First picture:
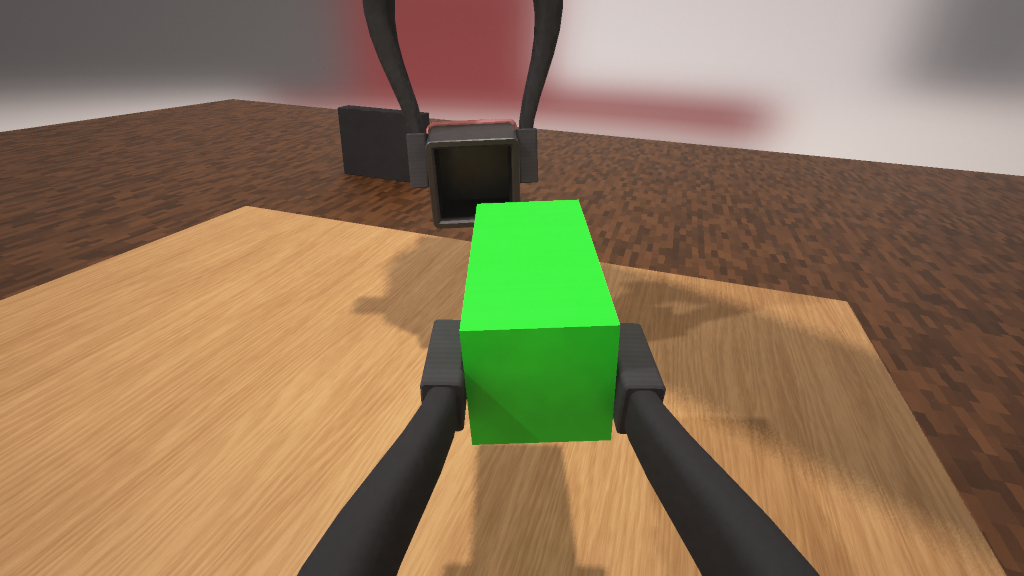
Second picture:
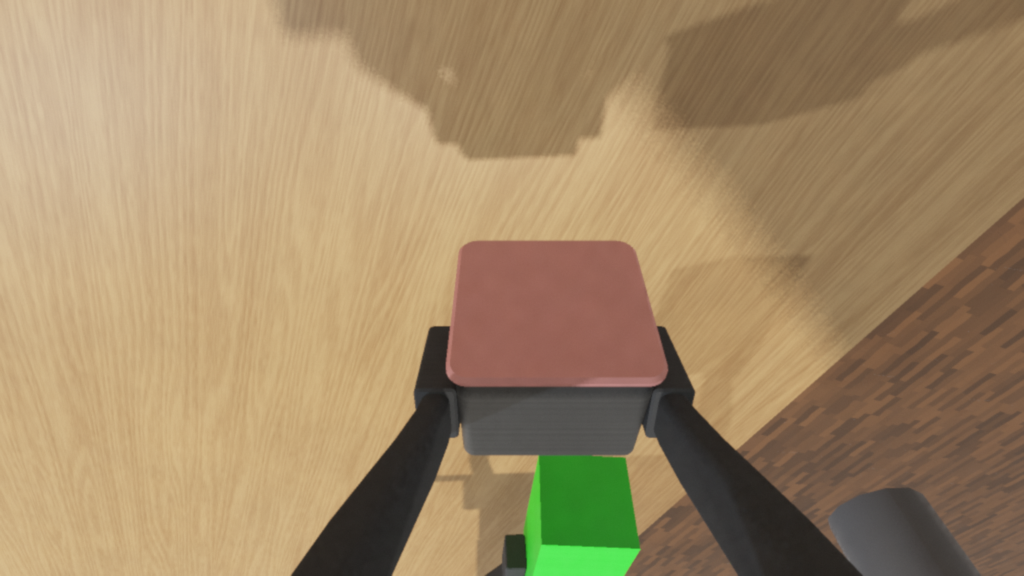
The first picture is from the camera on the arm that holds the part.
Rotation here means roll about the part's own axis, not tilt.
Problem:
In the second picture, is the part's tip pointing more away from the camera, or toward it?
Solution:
toward
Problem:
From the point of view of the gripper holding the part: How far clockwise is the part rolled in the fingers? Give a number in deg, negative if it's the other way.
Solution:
-4
